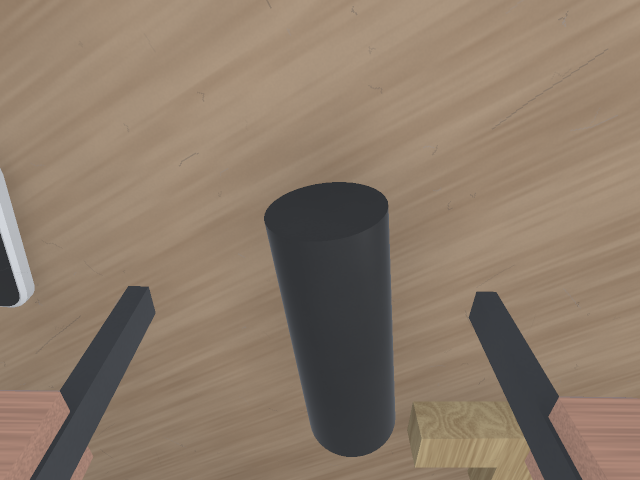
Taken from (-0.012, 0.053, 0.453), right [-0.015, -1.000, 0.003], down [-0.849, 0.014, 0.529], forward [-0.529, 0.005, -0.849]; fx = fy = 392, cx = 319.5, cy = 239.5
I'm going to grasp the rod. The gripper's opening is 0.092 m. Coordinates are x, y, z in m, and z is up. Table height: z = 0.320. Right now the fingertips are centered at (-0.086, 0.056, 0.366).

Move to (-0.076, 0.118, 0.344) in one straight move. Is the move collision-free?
No.

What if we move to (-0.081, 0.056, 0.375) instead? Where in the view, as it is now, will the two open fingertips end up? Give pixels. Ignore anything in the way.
(136, 305) and (486, 310)

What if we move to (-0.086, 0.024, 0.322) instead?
(277, 219) and (515, 223)

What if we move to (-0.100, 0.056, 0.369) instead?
(160, 338) and (466, 342)

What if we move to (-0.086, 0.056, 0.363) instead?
(157, 290) and (467, 295)

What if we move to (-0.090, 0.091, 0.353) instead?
(59, 280) and (345, 284)

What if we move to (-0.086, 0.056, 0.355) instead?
(166, 273) and (459, 278)
